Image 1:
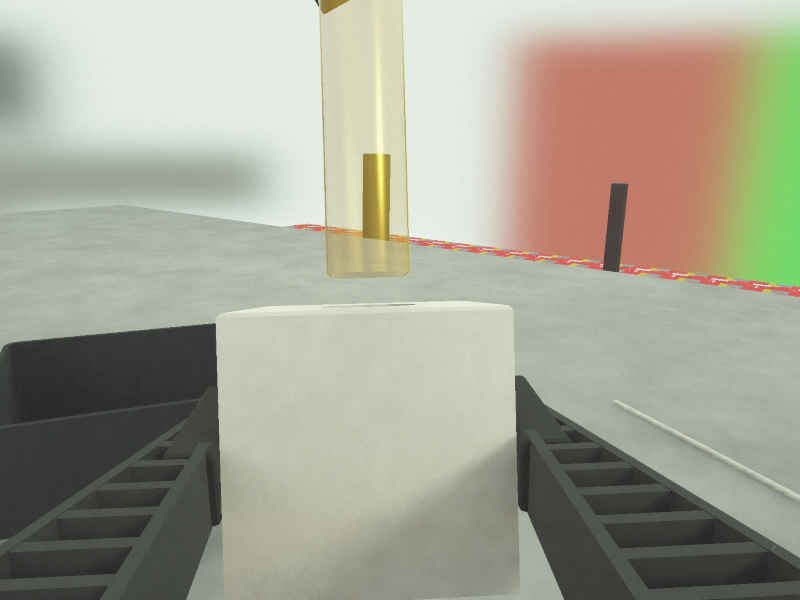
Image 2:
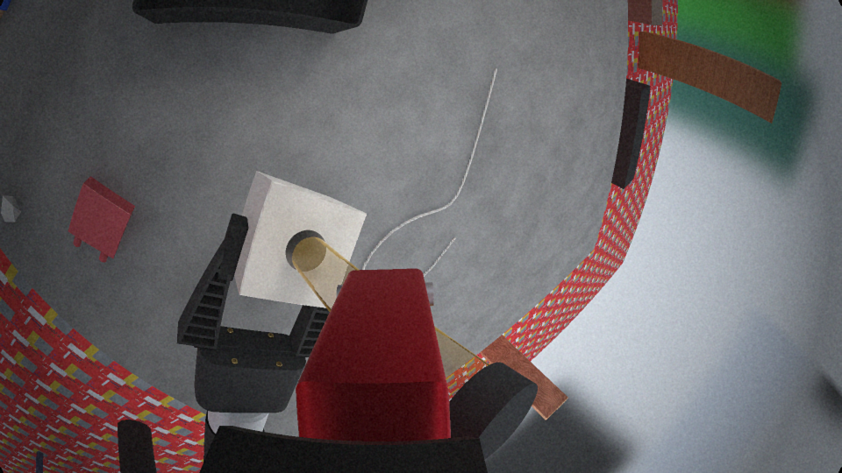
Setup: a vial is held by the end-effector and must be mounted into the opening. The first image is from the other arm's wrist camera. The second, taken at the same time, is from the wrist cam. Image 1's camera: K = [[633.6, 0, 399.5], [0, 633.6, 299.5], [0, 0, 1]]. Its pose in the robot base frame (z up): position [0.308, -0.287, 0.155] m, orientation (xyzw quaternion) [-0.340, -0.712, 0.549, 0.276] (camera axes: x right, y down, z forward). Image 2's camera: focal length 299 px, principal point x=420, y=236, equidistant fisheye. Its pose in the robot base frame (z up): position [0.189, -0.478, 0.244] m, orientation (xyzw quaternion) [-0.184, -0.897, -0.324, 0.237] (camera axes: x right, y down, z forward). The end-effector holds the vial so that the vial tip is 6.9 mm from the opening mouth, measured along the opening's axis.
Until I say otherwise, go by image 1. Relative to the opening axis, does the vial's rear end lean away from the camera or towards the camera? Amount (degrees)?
0.0°
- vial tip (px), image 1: x=368, y=277
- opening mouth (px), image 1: x=369, y=305
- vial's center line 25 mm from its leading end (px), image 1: x=365, y=173
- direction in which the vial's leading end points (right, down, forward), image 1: [0.03, 1.00, 0.02]
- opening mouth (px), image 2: x=306, y=251
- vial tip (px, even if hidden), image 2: x=310, y=255
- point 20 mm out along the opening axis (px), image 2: x=319, y=264
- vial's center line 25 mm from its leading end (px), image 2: x=329, y=274
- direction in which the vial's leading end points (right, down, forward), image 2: [-0.62, -0.28, 0.73]
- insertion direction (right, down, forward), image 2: [-0.62, -0.28, 0.73]
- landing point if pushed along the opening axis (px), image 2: x=306, y=251
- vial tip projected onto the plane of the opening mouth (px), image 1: x=369, y=305
